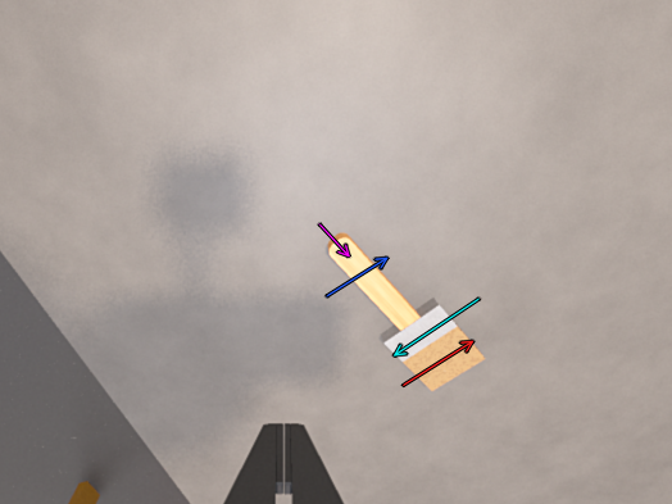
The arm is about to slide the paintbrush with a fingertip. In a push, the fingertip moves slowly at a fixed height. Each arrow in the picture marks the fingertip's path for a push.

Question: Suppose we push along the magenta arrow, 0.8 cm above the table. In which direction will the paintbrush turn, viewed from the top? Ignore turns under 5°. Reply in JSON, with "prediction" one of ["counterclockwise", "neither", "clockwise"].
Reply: {"prediction": "neither"}
